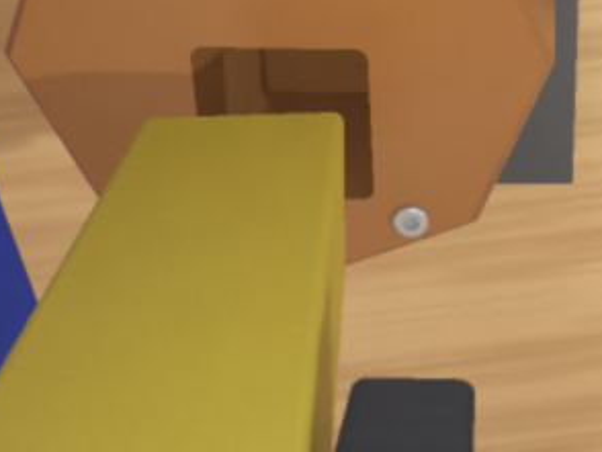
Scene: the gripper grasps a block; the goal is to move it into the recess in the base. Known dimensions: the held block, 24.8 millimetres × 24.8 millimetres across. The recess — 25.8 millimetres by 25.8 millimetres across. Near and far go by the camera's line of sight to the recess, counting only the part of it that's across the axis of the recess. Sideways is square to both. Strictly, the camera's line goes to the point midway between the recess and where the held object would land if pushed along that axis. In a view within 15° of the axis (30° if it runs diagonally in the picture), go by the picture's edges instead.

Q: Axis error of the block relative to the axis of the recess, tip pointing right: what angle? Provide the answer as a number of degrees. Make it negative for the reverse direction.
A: -5
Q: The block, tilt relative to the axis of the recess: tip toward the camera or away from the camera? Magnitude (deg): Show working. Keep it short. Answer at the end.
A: If it were straight, the block would be seen about 37° from end-on
It's seen about 28° from end-on
Its back end leans 37 - 28 = 9° toward the camera, so its tip points away from the camera
Final answer: Away, 9 degrees
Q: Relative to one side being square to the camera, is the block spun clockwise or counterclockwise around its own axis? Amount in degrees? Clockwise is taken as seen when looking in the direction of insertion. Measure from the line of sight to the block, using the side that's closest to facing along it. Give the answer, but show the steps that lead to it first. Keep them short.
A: Across its tip, its midline runs from (152, 205) to (339, 196)
Square to the camera, that would run from (154, 183) to (336, 217)
So it's rolled about 15° counterclockwise
Final answer: Counterclockwise, 15 degrees
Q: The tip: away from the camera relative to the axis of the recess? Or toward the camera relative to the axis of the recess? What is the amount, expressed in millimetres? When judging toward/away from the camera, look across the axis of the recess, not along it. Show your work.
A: Tip at (247, 200), recess at (284, 125)
Gap along the axis ≈ 20.2 mm
Pushed straight in, it lands at (285, 124)
Its miss has a component of 1.1 px toward the camera
Scale that way ≈ 5.81 px/mm
Offset = 1.1 / 5.81 = 0.2 mm
Final answer: Toward, 0.2 mm
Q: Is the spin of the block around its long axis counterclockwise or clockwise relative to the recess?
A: Clockwise
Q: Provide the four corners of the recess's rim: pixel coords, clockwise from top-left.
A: (189, 46), (367, 49), (374, 199), (206, 198)
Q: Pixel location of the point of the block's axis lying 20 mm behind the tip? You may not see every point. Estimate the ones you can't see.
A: (224, 284)
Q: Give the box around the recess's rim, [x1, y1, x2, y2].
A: [189, 46, 374, 199]
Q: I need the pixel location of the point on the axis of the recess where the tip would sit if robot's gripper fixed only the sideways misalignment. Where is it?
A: (246, 201)
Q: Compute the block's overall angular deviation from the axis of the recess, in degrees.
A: 11 degrees
